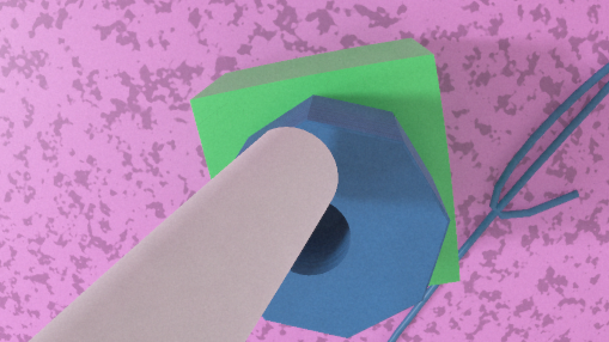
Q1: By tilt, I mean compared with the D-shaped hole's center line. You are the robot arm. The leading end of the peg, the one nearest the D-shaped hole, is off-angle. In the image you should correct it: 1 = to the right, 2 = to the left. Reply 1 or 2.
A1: 2
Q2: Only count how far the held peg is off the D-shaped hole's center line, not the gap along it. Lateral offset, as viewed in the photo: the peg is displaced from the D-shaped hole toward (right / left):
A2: Left
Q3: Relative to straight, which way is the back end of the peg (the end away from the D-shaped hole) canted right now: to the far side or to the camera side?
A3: Far side
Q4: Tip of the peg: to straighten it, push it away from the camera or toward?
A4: Away
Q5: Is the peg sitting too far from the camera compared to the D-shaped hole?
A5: No
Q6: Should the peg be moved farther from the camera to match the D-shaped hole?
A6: Yes
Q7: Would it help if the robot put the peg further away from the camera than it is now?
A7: Yes
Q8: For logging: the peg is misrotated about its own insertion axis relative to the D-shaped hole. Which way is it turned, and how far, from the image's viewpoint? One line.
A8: clockwise 18 degrees
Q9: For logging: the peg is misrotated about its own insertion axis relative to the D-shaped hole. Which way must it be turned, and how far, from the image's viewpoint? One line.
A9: counterclockwise 18 degrees
